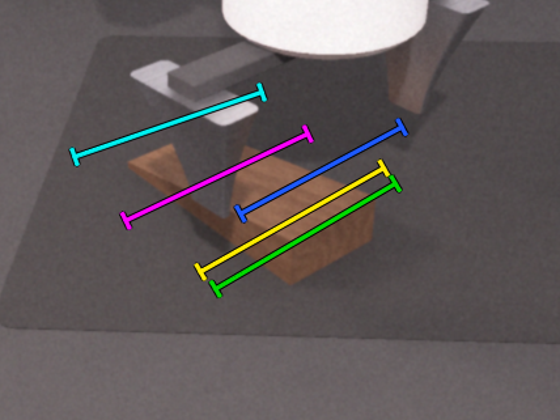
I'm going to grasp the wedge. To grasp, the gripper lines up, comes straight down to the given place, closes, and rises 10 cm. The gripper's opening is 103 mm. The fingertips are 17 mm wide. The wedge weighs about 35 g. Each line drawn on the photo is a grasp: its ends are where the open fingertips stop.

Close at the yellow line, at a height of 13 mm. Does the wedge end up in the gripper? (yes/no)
yes
